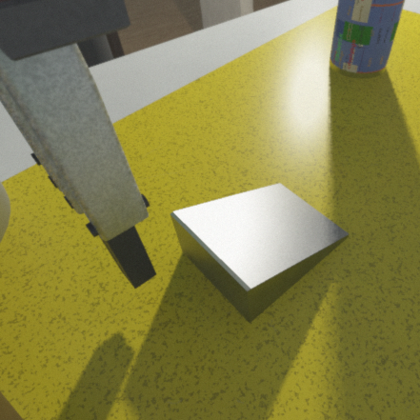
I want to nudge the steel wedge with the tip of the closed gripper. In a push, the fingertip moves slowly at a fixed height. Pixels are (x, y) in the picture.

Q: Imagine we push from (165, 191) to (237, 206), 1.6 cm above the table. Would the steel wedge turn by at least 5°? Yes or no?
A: Yes
